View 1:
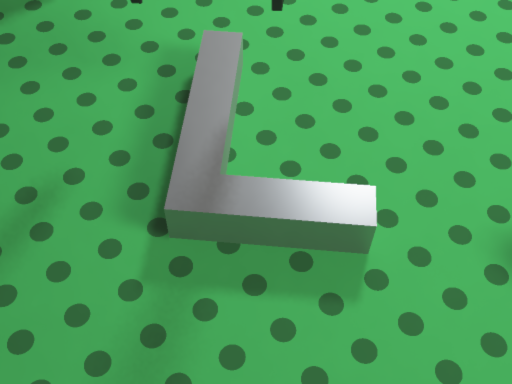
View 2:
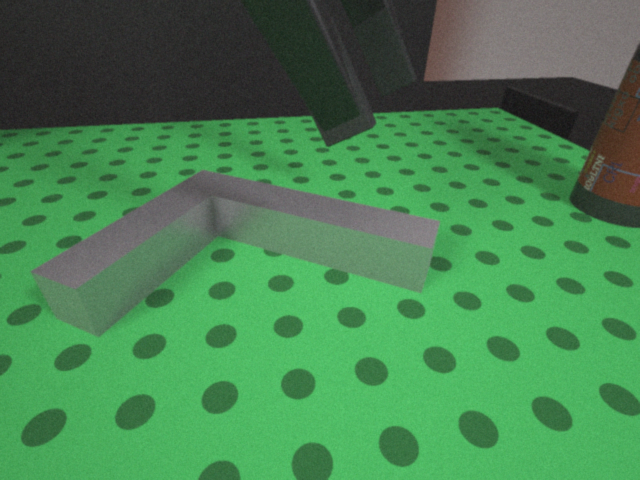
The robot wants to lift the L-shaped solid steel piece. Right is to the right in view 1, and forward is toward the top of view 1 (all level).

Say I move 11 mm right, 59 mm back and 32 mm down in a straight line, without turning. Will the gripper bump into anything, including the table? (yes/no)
no
